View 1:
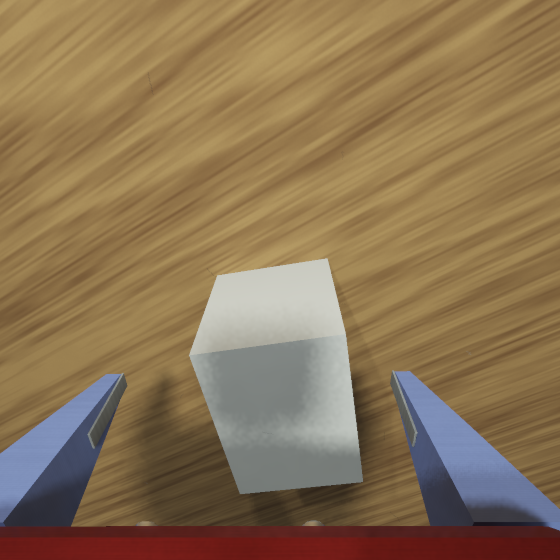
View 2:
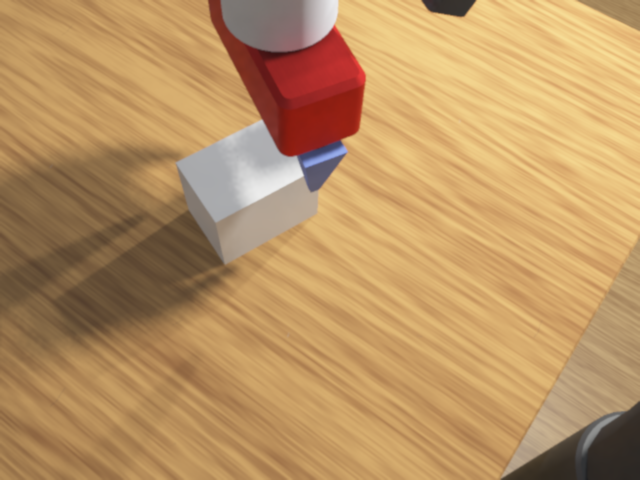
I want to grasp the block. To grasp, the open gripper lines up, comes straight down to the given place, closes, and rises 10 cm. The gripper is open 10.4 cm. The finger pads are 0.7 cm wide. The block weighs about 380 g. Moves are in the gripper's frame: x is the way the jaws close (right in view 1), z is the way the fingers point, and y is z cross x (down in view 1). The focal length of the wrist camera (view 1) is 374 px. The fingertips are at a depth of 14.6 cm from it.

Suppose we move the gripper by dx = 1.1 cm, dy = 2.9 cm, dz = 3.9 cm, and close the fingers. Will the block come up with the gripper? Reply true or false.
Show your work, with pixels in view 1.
Open fingertips: [187, 369] and [387, 367]
Their height above the table: 4.0 cm
Way in: clear.
The fingers overlap it by 3.1 cm from their tips.
Width at the pads: 6.4 cm
Once gripped, the pads press on it about 10° from head-on.
Weight: about 380 g
Center of mass: [285, 371], 0.7 cm horizontally from the middle of where it's gripped
The pads can hold that.
Answer: true

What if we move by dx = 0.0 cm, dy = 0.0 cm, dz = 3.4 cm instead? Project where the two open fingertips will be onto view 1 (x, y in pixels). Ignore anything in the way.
[153, 328] and [372, 325]

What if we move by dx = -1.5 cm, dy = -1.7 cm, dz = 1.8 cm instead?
[97, 317] and [347, 314]

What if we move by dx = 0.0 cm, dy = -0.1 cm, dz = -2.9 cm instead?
[92, 438] and [413, 436]

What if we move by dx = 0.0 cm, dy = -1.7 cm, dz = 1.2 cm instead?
[128, 326] and [388, 323]

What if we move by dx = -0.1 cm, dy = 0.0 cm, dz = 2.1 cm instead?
[142, 346] and [377, 343]

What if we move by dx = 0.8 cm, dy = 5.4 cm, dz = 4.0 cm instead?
[188, 402] and [376, 401]

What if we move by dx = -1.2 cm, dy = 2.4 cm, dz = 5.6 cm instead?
[152, 341] and [339, 338]
